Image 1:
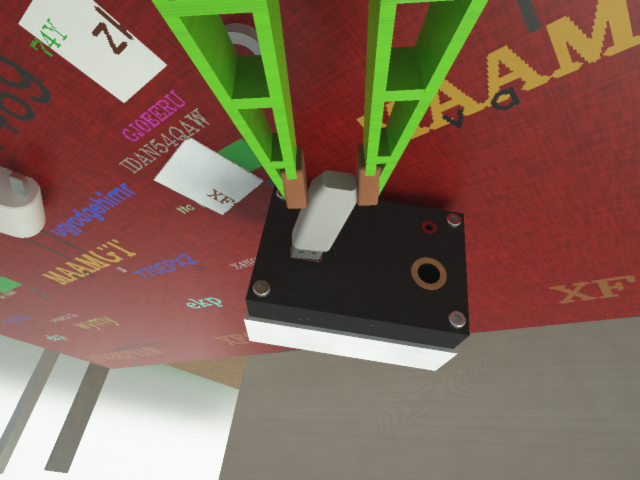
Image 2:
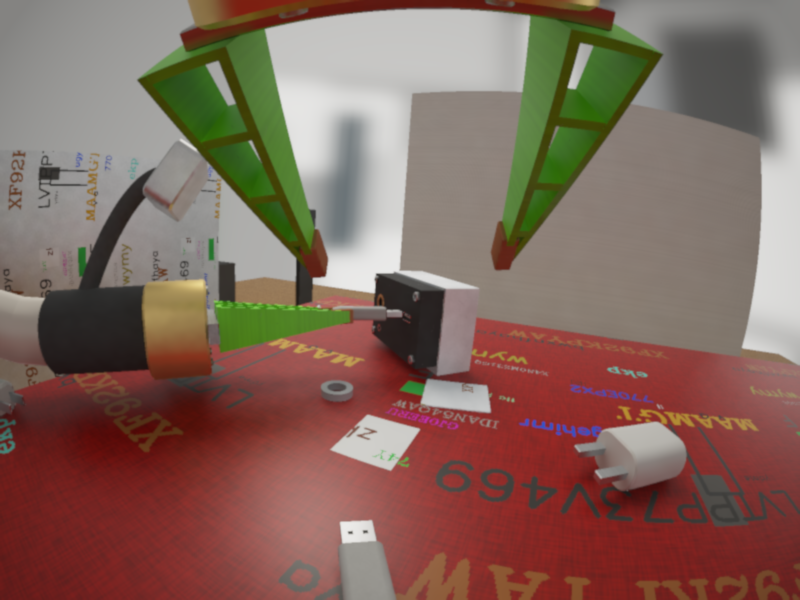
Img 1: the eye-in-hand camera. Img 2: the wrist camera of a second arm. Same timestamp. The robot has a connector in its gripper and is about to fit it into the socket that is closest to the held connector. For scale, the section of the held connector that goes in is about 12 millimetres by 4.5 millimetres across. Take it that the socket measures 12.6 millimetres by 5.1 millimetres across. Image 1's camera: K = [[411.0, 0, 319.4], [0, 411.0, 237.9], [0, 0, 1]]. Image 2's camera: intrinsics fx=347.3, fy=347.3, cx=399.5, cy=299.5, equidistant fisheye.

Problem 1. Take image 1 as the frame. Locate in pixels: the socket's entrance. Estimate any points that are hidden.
(306, 253)
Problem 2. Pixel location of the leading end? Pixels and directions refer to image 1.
(304, 253)
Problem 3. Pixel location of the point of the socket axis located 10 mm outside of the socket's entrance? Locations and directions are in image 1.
(307, 242)
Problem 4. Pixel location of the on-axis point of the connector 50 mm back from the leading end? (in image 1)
(338, 182)
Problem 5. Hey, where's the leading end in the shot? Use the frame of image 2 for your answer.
(400, 313)
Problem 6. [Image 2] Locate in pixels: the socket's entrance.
(406, 317)
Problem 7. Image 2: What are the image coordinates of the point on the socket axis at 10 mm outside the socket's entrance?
(394, 317)
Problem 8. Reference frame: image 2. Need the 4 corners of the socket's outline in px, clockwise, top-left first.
(403, 312), (410, 316), (409, 322), (402, 318)
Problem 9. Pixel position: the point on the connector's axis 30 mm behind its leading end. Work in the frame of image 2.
(361, 313)
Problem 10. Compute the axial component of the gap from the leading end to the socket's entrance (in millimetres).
5.8 mm
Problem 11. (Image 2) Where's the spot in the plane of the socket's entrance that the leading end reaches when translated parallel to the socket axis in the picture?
(406, 313)
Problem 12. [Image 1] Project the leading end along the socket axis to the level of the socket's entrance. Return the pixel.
(304, 260)
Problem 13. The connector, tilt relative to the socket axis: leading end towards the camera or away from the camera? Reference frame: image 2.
Towards
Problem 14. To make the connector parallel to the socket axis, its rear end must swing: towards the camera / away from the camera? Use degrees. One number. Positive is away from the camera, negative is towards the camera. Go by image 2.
-10
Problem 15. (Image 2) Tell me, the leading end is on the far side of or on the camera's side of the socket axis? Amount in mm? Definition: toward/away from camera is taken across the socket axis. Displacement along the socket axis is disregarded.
Camera's side, 1.3 mm
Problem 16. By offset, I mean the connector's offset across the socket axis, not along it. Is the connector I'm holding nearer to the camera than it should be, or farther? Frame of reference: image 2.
It's nearer than it should be.
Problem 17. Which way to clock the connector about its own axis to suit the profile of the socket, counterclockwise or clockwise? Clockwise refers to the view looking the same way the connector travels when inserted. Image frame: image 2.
Clockwise
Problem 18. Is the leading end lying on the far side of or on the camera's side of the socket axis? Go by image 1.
Camera's side
